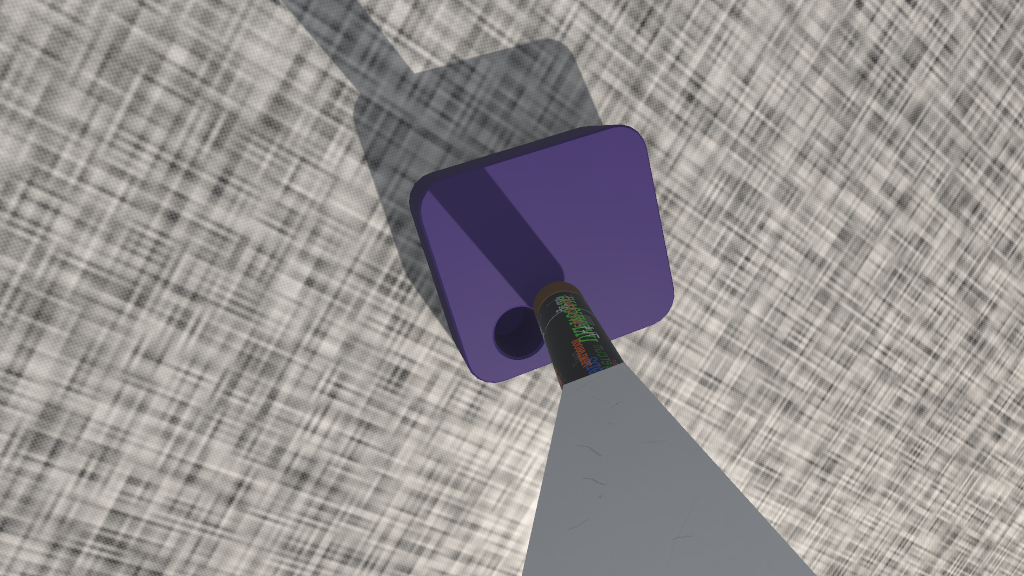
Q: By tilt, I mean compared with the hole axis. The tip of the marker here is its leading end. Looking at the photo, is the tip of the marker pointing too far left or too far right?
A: It's pointing too far right.
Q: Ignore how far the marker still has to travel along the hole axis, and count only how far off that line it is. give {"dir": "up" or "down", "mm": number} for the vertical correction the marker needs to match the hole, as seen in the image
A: {"dir": "down", "mm": 11.0}
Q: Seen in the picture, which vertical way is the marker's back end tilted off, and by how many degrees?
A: Down, 4°
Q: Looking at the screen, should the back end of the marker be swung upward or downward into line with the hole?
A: upward
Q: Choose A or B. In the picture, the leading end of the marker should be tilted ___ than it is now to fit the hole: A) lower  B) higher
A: A
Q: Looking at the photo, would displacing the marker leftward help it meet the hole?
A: Yes
